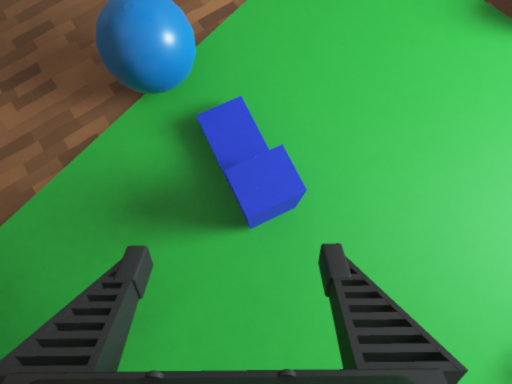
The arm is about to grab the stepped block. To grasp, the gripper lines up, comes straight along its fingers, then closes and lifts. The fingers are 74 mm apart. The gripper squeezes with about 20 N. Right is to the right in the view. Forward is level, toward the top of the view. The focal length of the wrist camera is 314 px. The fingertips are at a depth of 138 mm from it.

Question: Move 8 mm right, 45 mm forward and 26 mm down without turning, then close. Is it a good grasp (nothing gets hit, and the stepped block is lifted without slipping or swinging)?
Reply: Yes
